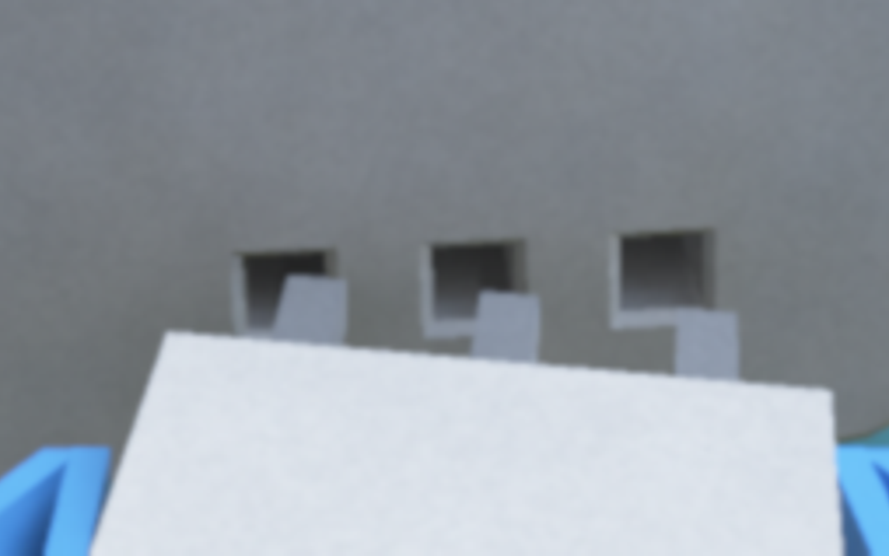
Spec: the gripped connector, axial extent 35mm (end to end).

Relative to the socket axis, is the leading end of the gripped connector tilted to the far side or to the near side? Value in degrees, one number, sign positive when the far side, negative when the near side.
-1
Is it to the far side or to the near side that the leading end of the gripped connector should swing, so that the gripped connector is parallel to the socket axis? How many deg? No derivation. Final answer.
Far side, 1°
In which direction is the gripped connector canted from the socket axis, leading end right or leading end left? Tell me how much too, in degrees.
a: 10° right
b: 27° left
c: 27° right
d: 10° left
a
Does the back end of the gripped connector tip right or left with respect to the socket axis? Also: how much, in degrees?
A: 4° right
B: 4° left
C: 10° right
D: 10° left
D
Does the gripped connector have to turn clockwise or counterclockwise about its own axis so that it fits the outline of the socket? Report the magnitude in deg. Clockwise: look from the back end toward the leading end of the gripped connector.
Counterclockwise, 3°
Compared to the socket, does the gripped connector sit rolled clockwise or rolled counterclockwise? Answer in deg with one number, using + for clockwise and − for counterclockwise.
+3
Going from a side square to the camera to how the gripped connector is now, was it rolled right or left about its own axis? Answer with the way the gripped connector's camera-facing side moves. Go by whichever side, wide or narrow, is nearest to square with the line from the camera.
Left
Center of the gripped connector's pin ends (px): x=509, y=319
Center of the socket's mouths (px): x=474, y=288
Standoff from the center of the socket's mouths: 4.5 mm
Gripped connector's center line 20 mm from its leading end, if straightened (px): x=543, y=525
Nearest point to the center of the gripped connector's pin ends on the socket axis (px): x=480, y=327
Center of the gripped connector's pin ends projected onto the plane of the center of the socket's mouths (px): x=502, y=280
